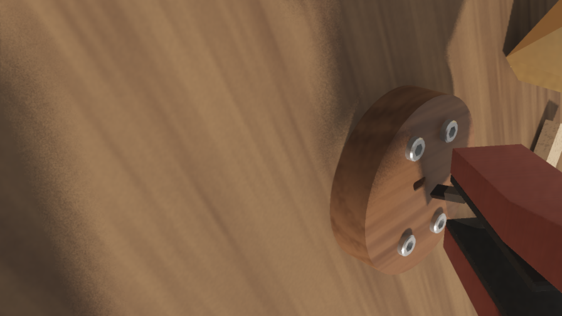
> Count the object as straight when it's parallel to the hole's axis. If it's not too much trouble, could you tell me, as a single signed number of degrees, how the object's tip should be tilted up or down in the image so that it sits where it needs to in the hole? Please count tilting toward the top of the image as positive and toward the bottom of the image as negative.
+11°
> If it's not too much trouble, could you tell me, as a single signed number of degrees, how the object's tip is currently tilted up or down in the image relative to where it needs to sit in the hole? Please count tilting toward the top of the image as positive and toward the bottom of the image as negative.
-11°
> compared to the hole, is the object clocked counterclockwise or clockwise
counterclockwise
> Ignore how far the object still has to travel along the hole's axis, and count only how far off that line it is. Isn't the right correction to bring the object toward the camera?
Yes
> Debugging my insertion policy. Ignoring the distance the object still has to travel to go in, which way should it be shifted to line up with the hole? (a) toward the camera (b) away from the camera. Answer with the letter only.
a
